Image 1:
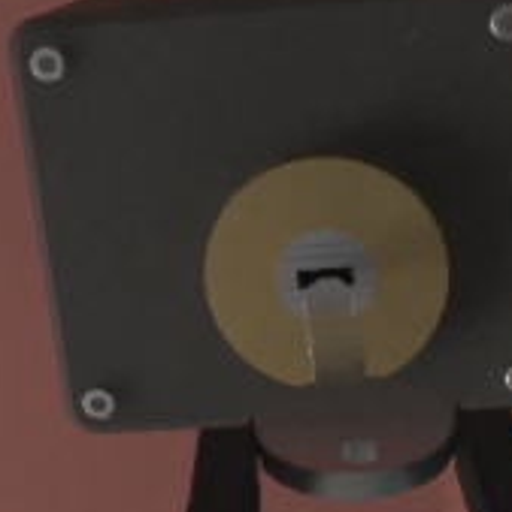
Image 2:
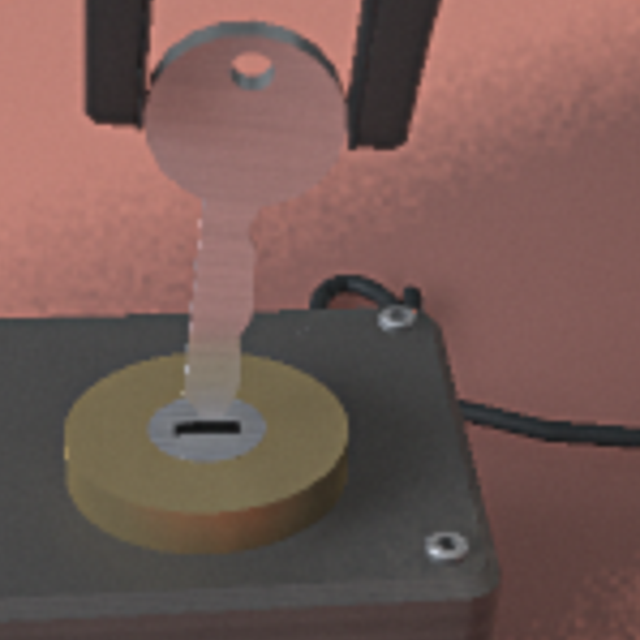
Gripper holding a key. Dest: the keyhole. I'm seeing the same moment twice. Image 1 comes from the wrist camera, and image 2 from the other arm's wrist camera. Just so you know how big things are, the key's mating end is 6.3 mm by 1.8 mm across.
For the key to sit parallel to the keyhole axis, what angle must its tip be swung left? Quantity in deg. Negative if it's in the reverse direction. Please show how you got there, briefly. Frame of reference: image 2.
Tip at (211, 413)
30 mm back along its center line: (239, 176)
If it were straight, that would be at (206, 157)
The difference has a component of 32.1 px right
At about 10.46 px/mm, that's 32.1 / 10.46 = 3.1 mm
Its rear end leans asin(3.1 / 30) = 6° that way, so its tip points left
Final answer: -6
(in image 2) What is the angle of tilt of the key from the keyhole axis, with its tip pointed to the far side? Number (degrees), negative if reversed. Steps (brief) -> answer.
Tip at (211, 413)
30 mm back along its center line: (239, 176)
If it were straight, that would be at (206, 157)
The difference has a component of 16.1 px to the near side
At about 4.79 px/mm, that's 16.1 / 4.79 = 3.4 mm
Its rear end leans asin(3.4 / 30) = 7° that way, so its tip points to the far side
Final answer: 7
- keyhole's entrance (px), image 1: (325, 277)
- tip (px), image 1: (329, 285)
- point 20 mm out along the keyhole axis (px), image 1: (317, 330)
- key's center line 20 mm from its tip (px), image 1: (341, 357)
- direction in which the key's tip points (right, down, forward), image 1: [-0.02, -0.43, 0.90]
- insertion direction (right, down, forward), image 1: [0.09, -0.33, 0.94]
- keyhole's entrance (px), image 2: (207, 427)
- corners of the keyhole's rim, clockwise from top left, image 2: (174, 422), (239, 420), (240, 433), (174, 435)
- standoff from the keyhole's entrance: 2.1 mm
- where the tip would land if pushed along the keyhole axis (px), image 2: (211, 429)
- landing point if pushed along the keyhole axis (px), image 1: (329, 280)
